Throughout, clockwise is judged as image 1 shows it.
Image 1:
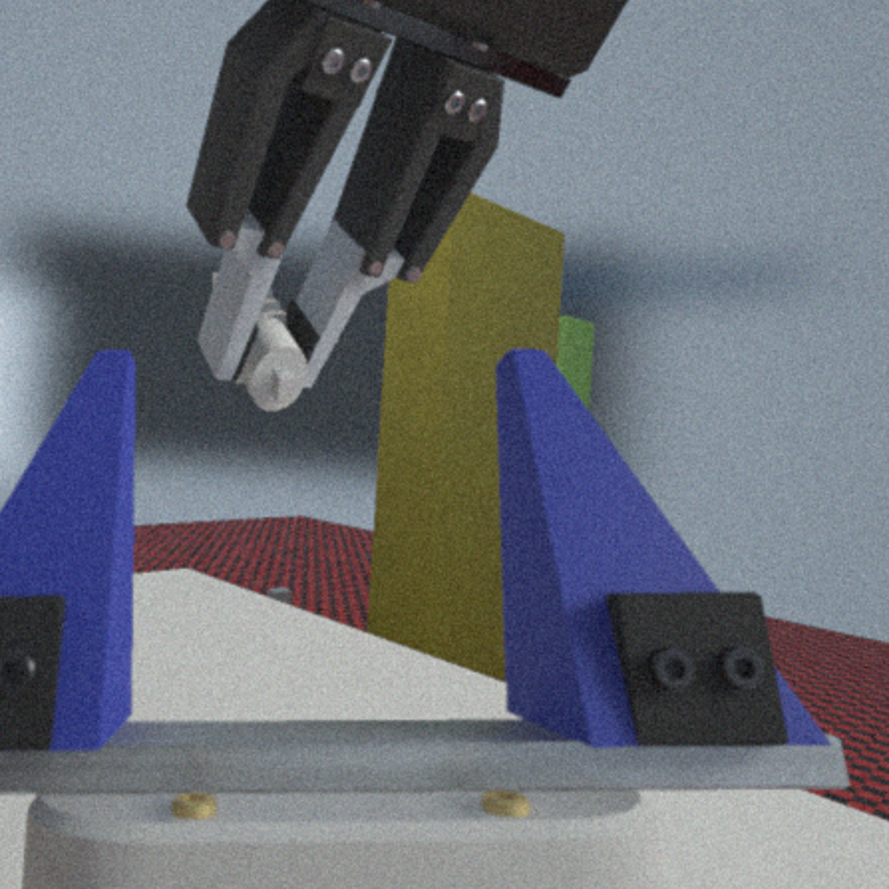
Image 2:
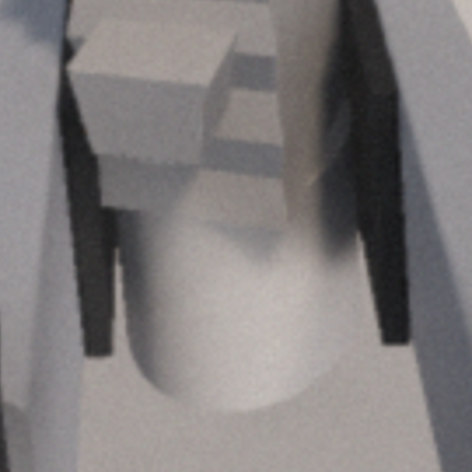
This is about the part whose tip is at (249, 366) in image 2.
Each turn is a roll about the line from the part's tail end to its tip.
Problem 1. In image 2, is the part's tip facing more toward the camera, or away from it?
away

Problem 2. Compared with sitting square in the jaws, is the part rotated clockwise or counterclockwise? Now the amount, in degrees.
18 degrees counterclockwise

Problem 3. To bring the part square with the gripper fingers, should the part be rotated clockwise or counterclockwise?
clockwise
